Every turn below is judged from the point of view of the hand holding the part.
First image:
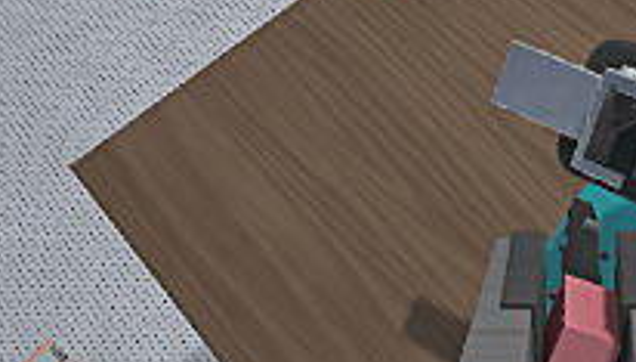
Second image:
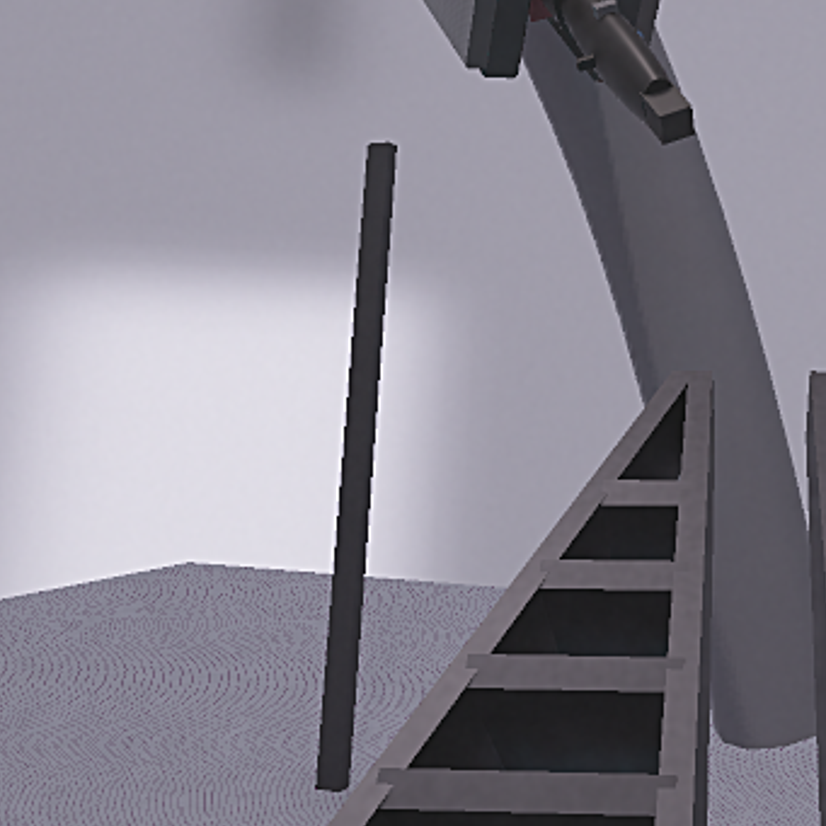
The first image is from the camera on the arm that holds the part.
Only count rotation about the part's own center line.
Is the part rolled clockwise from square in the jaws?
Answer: yes
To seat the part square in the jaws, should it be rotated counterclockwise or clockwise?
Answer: counterclockwise
